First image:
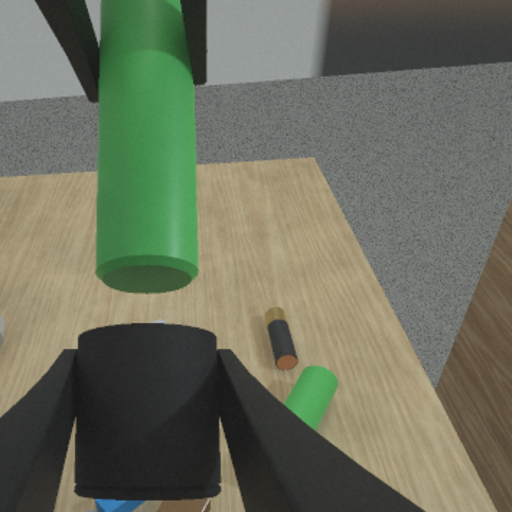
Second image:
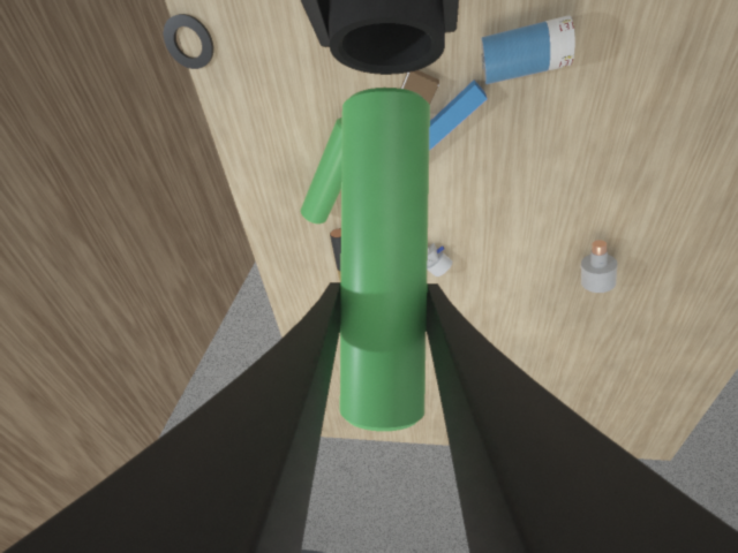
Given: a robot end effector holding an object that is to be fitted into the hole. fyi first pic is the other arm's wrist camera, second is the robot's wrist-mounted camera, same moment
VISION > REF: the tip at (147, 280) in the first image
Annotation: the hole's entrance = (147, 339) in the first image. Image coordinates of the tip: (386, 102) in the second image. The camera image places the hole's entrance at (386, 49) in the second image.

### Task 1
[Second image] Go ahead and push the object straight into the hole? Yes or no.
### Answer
Yes. It's lined up and straight, so push it straight in.
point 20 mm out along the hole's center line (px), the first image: (147, 270)
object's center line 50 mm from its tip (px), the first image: (146, 121)
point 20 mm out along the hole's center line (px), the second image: (386, 111)
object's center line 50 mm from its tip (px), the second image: (384, 253)
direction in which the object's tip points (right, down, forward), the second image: [0.01, -1.00, -0.04]
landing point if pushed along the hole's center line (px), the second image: (386, 49)
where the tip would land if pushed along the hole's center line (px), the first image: (147, 339)
